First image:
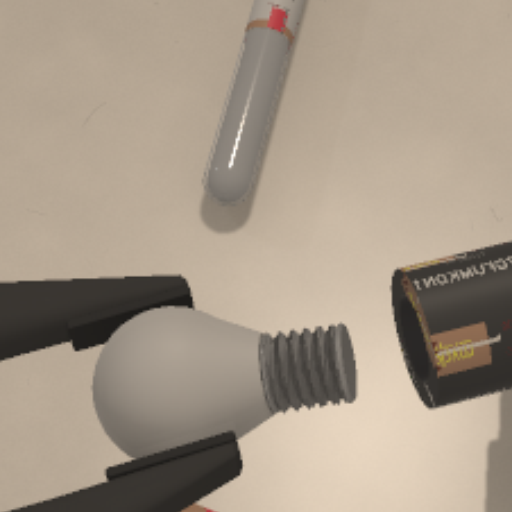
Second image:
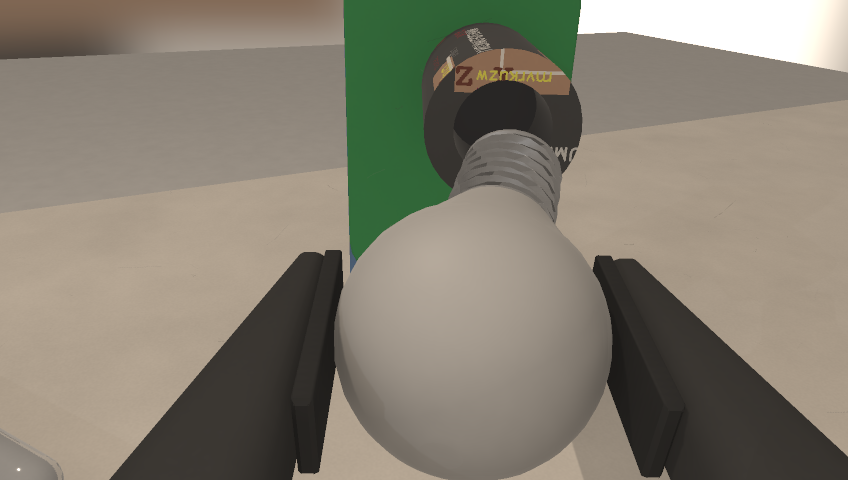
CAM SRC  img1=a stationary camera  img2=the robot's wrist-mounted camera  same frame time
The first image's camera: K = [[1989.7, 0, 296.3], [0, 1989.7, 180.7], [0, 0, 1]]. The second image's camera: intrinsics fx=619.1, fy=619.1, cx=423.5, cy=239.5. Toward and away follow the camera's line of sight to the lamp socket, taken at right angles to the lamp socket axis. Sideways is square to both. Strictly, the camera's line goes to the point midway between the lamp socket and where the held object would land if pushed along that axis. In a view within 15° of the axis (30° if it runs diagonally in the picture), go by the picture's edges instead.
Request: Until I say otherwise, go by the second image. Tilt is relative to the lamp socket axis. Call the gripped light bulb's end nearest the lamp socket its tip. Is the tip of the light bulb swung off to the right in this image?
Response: Yes.

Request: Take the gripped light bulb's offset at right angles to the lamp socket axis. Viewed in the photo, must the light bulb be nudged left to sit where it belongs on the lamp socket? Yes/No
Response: No

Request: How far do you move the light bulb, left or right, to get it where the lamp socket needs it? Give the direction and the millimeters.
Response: 1 mm right

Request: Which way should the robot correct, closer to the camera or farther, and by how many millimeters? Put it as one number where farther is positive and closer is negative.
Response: -3 mm

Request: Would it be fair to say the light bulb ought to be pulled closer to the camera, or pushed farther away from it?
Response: pulled

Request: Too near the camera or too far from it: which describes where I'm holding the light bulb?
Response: Too far from it.

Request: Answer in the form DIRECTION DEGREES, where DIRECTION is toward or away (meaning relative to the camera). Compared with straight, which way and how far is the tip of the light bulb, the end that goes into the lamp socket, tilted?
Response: toward 7

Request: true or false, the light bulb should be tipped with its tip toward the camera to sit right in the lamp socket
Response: false

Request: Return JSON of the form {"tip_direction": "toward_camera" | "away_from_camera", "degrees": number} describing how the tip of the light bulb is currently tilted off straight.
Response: {"tip_direction": "toward_camera", "degrees": 7}
